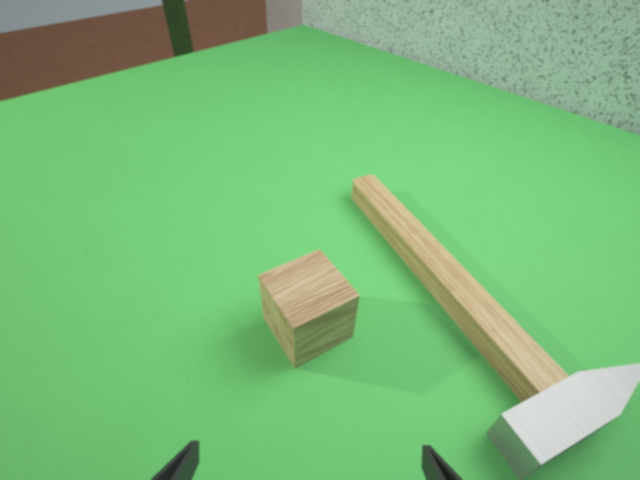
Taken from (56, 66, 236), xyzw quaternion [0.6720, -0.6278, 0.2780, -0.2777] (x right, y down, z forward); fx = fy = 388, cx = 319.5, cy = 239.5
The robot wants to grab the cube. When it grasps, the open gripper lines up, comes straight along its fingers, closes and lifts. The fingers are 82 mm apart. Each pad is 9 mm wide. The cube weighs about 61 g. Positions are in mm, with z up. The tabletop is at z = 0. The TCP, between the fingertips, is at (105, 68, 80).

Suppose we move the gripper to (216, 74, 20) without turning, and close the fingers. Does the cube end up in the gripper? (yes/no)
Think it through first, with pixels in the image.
Open fingertips: (253, 303) and (373, 306)
Their height above the table: 20 mm
Way in: clear.
The fingers overlap it by 44 mm from their tips.
Width at the pads: 61 mm
Once gripped, the pads press on it about 10° from head-on.
Weight: about 61 g
Center of mass: (307, 307)
The pads can hold that.
Answer: yes
